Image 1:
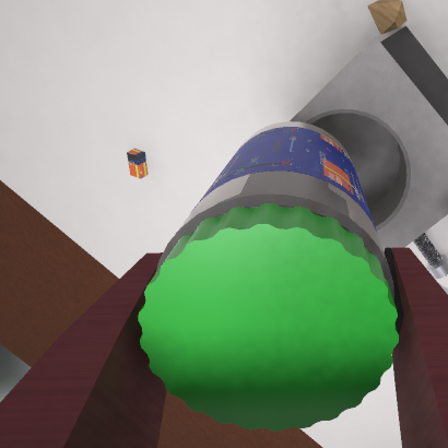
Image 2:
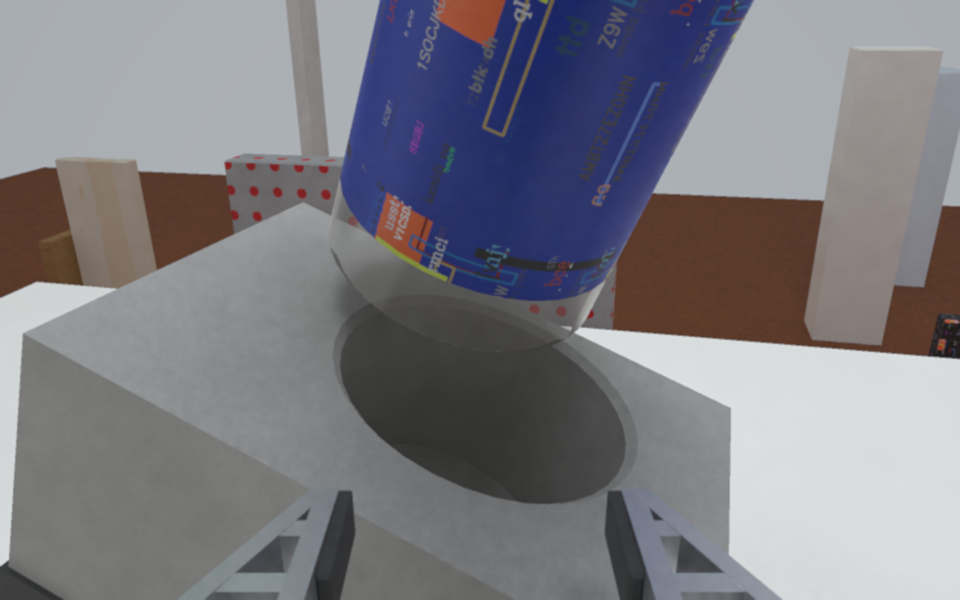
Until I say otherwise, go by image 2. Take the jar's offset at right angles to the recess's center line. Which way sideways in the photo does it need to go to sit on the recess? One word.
right
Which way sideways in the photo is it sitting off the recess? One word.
left
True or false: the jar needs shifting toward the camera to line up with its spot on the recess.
True
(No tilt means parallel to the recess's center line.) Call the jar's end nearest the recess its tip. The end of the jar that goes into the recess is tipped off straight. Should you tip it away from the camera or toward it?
toward
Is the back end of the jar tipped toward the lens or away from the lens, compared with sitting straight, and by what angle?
Toward the lens, 9°
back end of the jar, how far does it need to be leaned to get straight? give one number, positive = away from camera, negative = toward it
+9°
